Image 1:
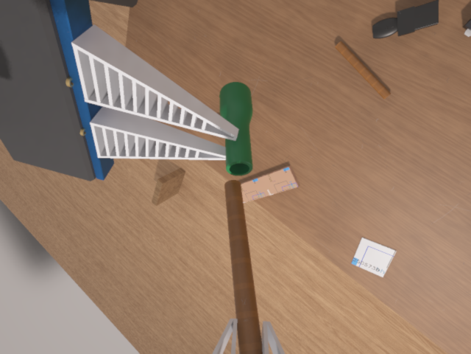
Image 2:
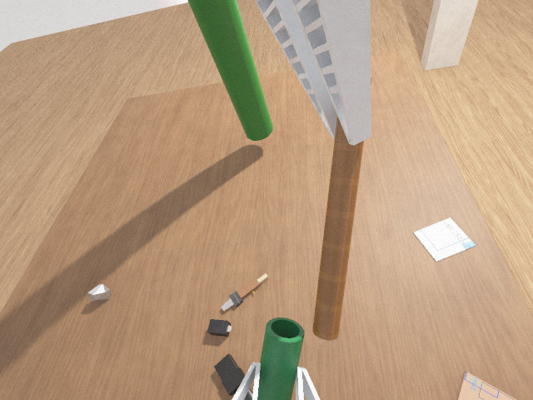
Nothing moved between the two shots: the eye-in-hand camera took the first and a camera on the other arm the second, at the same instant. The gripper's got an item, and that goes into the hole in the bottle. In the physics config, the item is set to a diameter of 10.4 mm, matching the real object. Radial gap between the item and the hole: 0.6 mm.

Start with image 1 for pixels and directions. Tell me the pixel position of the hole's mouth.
[239, 169]

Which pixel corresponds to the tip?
[232, 184]

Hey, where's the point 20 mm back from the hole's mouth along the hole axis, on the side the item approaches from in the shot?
[241, 200]

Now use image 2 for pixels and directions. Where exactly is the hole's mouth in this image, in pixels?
[285, 328]

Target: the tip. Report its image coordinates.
[325, 332]

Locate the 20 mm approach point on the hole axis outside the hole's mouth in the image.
[293, 282]

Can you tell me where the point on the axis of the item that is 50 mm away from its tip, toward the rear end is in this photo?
[340, 210]

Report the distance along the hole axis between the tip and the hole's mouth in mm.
1.1 mm

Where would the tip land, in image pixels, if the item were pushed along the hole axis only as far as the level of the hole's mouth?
[325, 334]

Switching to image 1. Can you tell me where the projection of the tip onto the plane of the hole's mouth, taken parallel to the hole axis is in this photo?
[232, 183]

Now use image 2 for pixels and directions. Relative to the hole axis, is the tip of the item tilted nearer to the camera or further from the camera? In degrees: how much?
nearer, 2°

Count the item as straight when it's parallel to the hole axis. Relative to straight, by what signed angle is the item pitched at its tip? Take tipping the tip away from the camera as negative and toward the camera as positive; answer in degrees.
+2°
